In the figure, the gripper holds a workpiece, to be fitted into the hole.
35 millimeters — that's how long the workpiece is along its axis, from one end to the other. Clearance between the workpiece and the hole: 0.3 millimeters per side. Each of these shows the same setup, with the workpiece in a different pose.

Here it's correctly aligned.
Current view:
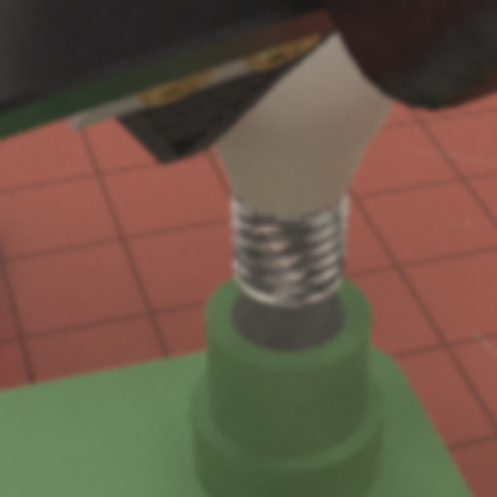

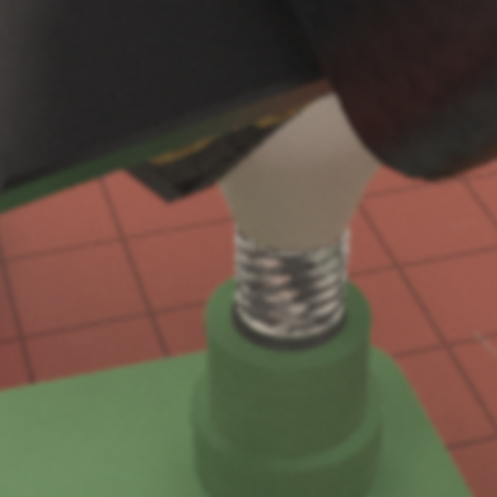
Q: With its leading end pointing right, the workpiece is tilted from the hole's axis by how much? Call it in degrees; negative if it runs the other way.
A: 0
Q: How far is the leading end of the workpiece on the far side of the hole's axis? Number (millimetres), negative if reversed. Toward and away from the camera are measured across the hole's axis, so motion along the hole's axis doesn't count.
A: 0
